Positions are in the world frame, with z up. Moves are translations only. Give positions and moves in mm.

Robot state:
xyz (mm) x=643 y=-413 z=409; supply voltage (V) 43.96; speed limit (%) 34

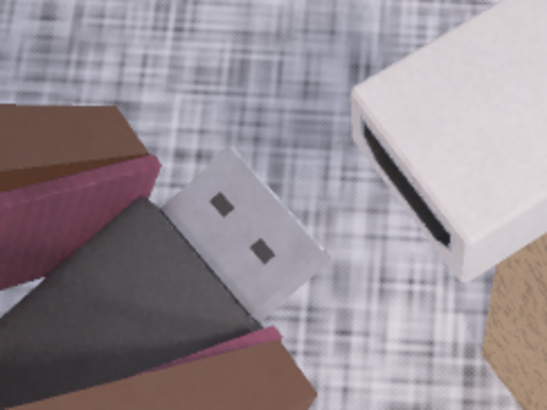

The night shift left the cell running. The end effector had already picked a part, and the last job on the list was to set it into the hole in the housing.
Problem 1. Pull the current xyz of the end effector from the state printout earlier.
x=643 y=-413 z=409

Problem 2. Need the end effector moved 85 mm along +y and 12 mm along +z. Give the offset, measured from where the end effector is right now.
x=0 y=85 z=12
